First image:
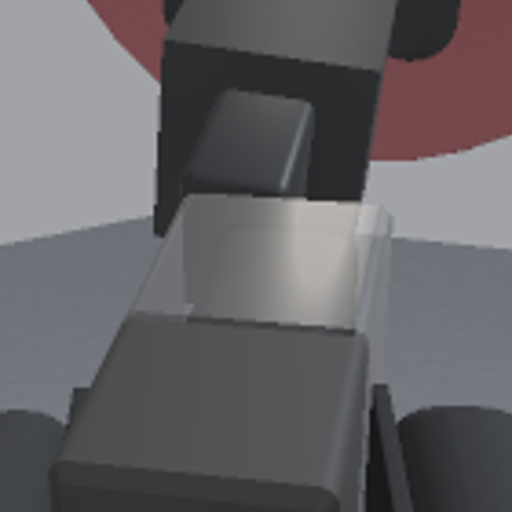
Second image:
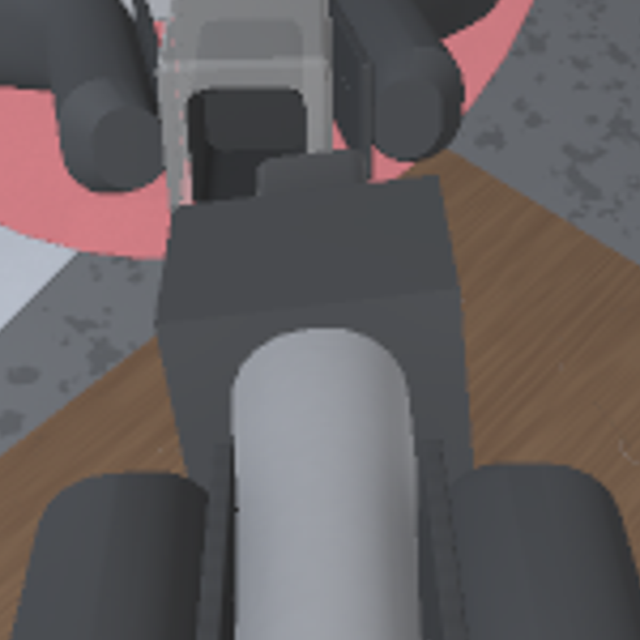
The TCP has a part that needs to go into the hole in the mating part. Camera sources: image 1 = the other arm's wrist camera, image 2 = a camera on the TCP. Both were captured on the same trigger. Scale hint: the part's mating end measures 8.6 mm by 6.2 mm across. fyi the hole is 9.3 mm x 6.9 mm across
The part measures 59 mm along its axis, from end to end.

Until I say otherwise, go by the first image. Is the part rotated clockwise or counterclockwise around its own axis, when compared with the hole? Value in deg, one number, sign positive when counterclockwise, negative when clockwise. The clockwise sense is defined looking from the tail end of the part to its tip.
6
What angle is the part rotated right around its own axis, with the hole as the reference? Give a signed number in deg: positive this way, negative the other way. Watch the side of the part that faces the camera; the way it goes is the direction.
6
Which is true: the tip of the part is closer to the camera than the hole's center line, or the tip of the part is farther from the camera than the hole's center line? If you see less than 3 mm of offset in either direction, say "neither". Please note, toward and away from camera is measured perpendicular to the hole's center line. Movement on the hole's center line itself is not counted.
neither
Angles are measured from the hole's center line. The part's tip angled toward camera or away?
away
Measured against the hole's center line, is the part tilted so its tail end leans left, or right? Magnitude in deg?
left, 1°
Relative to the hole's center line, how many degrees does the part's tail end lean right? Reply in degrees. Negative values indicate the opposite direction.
-1
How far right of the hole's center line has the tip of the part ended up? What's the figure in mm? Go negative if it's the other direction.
-4.0
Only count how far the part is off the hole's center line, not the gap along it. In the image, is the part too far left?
Yes
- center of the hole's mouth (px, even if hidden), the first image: (285, 310)
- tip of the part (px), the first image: (228, 249)
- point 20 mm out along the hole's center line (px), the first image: (330, 159)
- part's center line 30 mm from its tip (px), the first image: (299, 46)
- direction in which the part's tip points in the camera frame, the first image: [-0.19, 0.63, -0.75]
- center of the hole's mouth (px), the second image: (248, 162)
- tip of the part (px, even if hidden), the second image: (319, 220)
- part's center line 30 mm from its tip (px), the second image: (327, 516)
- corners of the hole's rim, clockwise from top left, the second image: (188, 93), (301, 90), (305, 228), (199, 230)
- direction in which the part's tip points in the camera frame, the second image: [-0.02, -0.60, 0.80]
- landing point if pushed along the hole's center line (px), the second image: (318, 165)
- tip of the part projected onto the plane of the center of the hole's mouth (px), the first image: (204, 309)
